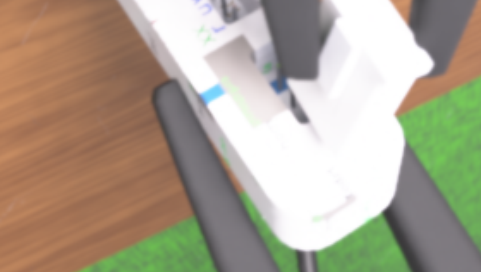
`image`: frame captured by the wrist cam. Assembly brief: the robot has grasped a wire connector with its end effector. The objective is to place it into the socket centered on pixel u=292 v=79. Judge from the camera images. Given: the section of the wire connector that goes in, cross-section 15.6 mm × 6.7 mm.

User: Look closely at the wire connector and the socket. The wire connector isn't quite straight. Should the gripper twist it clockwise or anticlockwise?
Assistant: anticlockwise

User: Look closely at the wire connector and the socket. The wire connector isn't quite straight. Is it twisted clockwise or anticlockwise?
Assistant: clockwise

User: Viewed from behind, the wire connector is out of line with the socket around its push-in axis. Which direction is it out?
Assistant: Clockwise

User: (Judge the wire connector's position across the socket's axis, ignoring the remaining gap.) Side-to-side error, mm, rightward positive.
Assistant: 5.8 mm

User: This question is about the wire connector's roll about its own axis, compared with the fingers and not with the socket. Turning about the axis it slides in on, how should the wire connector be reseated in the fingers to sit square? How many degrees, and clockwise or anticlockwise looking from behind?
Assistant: 29 degrees clockwise

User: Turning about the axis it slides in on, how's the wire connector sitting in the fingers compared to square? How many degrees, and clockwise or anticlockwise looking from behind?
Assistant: 29 degrees anticlockwise

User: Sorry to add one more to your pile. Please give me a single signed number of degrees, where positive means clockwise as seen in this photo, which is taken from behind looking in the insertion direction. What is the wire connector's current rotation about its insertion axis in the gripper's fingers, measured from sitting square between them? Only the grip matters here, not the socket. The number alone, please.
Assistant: -29

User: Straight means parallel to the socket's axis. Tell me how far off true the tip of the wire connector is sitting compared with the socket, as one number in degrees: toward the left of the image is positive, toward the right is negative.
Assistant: 14°

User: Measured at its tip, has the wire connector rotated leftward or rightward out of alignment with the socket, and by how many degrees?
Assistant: Leftward, 14°

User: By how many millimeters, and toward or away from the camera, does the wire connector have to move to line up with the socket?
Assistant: 9.7 mm away from the camera.

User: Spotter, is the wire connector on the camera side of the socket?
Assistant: Yes

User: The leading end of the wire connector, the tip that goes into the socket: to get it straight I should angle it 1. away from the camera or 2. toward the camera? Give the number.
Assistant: 1

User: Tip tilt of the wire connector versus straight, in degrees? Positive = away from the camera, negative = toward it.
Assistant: -4°

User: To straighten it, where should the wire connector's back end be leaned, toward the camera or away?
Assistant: It should be leaned toward the camera.
